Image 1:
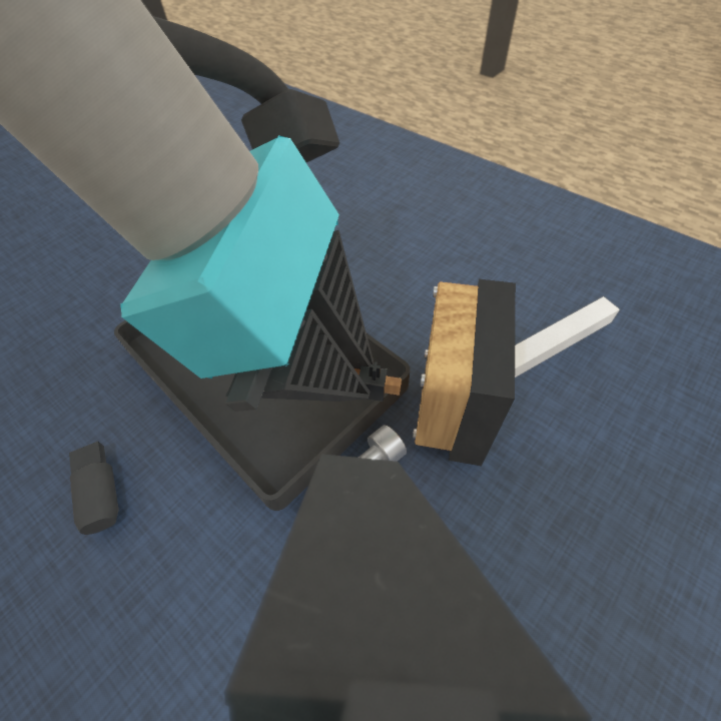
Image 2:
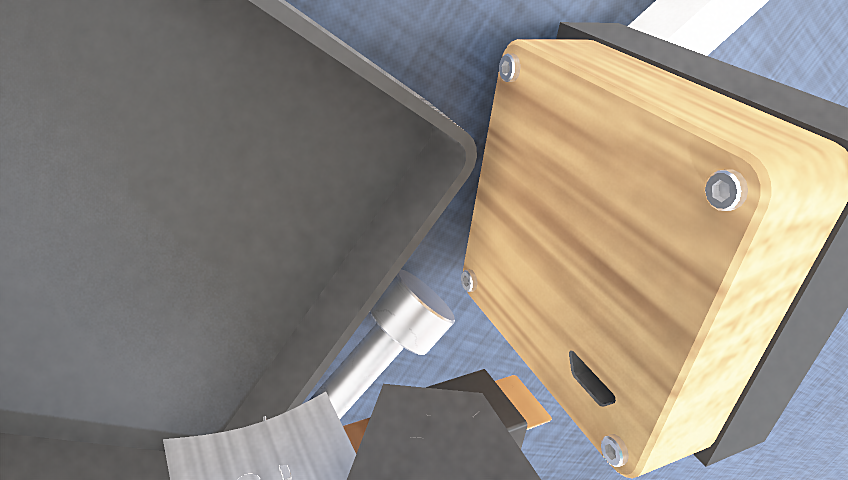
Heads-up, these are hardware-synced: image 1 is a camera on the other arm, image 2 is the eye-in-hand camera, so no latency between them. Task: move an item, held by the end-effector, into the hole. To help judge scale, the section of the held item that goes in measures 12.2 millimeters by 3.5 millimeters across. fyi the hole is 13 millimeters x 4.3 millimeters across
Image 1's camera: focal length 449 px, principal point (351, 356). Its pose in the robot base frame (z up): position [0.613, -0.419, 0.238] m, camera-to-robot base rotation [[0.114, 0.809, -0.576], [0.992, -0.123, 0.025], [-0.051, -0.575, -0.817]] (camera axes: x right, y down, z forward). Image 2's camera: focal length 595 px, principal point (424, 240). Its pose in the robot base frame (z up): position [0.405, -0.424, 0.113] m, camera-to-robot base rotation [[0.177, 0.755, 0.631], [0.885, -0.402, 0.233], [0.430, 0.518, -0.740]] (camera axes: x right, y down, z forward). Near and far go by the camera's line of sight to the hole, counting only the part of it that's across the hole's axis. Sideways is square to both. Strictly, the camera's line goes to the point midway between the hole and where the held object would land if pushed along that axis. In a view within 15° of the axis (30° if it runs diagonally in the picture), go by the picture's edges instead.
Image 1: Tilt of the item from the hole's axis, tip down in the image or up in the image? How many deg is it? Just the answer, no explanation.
0°

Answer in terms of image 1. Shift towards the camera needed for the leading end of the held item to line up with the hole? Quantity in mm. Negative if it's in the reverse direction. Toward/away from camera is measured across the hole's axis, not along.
0

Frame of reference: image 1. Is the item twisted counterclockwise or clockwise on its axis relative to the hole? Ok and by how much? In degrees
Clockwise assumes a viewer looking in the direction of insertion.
0°

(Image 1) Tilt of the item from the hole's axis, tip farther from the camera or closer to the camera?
Farther

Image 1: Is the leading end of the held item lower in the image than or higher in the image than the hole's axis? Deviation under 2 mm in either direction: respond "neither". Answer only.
Lower

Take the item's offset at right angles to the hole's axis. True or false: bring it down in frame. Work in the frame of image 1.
False
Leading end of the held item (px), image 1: (400, 388)
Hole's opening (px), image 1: (424, 380)
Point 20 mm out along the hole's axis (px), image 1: (382, 374)
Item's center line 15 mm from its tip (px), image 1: (369, 383)
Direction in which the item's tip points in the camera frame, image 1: [0.98, 0.15, -0.13]
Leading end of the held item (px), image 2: (531, 401)
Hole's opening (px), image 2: (589, 381)
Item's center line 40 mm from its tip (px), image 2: (333, 472)
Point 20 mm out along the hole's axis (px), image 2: (501, 408)
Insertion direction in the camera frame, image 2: [0.90, -0.14, 0.42]
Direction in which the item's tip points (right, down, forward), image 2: [0.88, -0.17, 0.44]
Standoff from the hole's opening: 11 mm
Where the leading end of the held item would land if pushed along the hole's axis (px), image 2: (575, 388)
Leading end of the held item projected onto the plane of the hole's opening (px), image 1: (422, 391)
